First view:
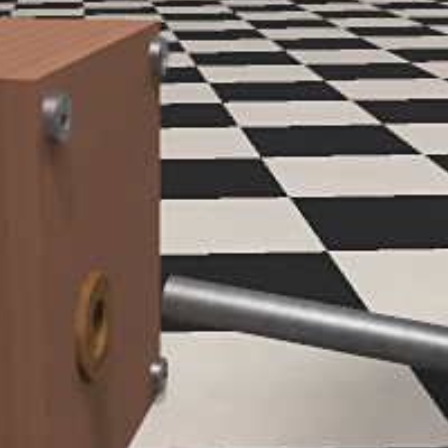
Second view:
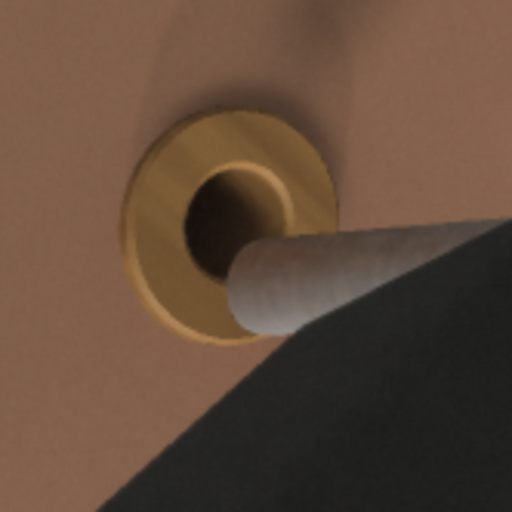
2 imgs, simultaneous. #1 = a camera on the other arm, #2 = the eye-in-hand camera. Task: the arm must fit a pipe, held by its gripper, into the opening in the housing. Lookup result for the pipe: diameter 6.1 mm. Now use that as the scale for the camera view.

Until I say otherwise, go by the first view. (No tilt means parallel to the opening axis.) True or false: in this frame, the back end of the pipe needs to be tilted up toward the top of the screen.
True
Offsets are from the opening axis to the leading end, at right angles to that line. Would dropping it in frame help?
Yes
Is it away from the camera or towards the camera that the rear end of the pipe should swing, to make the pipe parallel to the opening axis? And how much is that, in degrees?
2° away
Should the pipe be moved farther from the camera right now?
Yes
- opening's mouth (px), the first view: (99, 327)
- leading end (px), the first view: (167, 296)
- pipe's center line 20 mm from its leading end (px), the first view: (307, 322)
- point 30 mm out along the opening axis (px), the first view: (306, 344)
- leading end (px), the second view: (266, 286)
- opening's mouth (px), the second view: (239, 224)
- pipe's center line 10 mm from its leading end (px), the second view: (365, 279)
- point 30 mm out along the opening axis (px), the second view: (492, 210)
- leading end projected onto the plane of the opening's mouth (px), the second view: (189, 287)
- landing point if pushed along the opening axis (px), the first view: (98, 291)
